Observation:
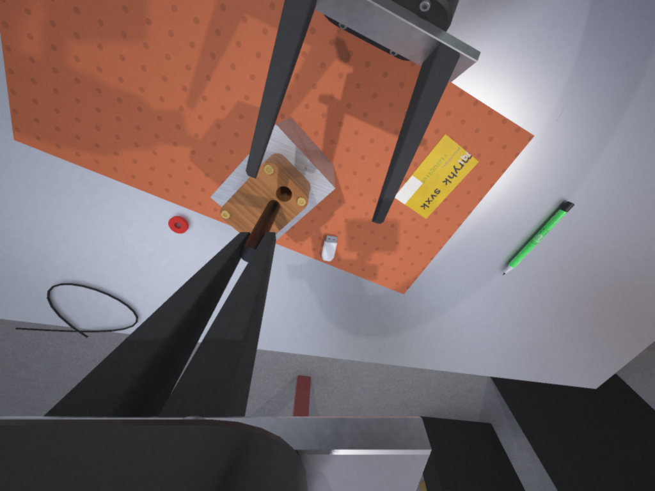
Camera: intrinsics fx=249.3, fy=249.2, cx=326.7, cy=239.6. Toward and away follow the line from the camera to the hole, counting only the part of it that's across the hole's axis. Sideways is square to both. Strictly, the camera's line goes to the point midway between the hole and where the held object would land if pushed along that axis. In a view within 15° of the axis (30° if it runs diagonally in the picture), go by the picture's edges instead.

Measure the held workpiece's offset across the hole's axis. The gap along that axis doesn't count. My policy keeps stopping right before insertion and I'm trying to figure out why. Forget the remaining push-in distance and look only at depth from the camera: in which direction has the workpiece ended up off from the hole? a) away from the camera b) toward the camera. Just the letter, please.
a
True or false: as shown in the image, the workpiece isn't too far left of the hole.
False
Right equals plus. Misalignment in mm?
-2.7 mm
